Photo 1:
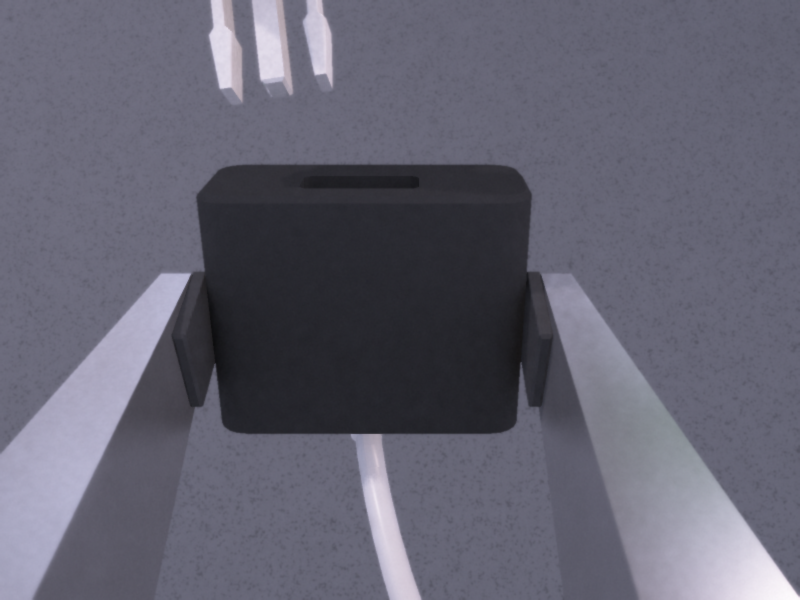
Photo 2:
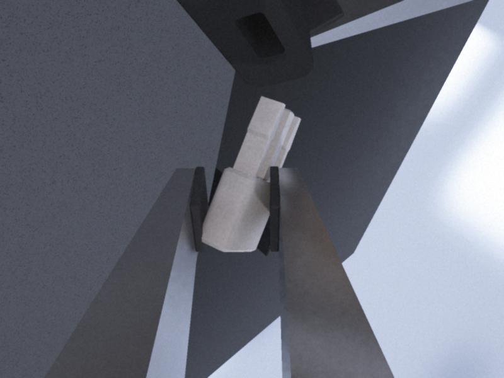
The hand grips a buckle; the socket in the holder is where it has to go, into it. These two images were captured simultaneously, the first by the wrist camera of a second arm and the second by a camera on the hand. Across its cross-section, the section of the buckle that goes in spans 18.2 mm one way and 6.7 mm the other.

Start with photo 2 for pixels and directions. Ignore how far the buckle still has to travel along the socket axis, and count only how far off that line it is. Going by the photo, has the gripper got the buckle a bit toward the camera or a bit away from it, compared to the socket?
A bit away from the camera, 12 mm.

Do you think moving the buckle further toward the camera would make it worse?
No

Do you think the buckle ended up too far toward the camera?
No

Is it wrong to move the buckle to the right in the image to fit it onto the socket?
Yes

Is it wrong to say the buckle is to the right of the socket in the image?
No

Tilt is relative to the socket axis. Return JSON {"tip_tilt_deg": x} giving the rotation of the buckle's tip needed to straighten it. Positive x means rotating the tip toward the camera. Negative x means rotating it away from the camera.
{"tip_tilt_deg": -17}

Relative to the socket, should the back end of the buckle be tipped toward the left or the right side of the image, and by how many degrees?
Toward the right side, 27 degrees

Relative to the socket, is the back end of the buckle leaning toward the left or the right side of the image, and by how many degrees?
Toward the left side, 27 degrees
